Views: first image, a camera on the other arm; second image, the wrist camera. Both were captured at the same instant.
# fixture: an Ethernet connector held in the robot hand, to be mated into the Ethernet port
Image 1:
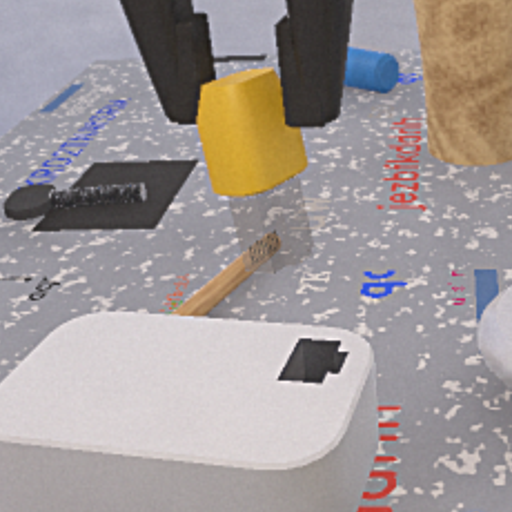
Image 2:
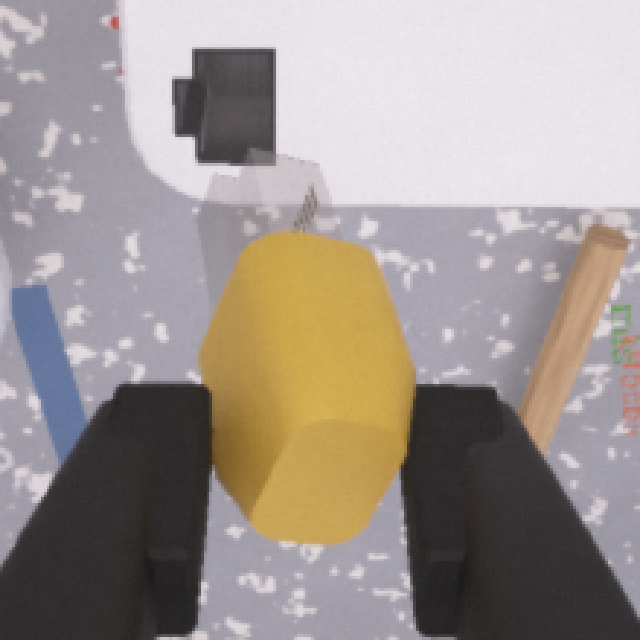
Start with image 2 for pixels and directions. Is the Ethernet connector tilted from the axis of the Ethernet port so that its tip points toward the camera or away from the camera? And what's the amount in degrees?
3.9° toward
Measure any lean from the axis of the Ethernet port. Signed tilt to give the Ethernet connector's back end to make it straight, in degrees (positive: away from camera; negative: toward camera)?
-3.9°
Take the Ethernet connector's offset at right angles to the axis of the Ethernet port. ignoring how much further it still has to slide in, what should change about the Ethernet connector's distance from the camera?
make it farther
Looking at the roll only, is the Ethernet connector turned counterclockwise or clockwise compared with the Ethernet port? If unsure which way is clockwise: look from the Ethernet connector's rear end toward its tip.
clockwise
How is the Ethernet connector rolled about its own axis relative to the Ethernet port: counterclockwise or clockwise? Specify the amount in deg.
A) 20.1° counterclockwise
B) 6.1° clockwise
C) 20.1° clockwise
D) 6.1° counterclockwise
C
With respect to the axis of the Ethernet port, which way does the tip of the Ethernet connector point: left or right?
left
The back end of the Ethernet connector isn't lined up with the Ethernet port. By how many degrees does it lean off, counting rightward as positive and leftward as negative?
+9.8°
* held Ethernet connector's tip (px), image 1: (280, 259)
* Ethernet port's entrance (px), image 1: (310, 360)
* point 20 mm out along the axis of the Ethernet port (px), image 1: (301, 264)
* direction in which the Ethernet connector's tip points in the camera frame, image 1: [0.19, 0.96, 0.22]
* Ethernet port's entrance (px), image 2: (234, 108)
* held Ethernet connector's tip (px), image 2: (262, 206)
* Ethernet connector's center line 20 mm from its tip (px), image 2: (297, 354)
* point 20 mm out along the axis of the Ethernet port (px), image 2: (224, 206)
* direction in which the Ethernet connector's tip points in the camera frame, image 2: [-0.17, -0.58, 0.79]
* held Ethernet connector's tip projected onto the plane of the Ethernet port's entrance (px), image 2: (268, 100)
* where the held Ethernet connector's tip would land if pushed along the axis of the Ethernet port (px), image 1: (291, 361)
